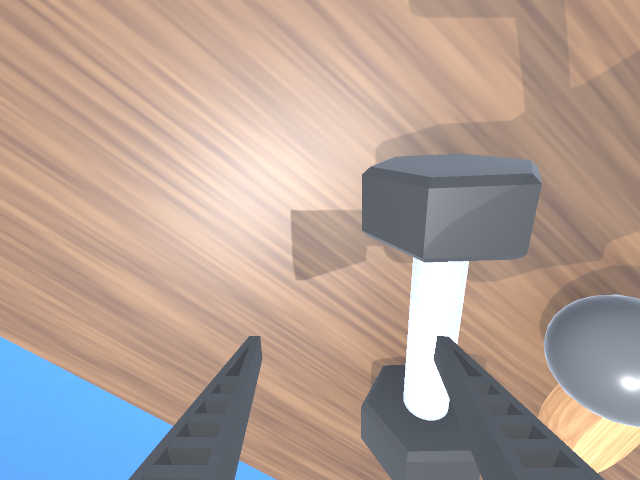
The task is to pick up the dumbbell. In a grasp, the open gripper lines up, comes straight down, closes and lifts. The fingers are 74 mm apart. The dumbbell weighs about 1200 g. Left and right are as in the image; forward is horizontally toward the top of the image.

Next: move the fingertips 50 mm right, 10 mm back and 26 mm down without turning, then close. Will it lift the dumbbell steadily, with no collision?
Yes.

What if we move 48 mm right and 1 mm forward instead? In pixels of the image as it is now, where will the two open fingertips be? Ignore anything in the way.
(373, 346) and (549, 346)

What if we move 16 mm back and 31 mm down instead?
(274, 332) and (412, 332)

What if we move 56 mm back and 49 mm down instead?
(281, 366) and (398, 366)

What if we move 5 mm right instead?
(273, 347) and (447, 348)

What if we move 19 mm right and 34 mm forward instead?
(303, 276) and (495, 276)

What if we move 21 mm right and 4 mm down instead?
(310, 342) and (480, 342)

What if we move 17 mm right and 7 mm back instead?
(302, 361) and (473, 361)

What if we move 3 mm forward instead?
(260, 341) and (436, 341)
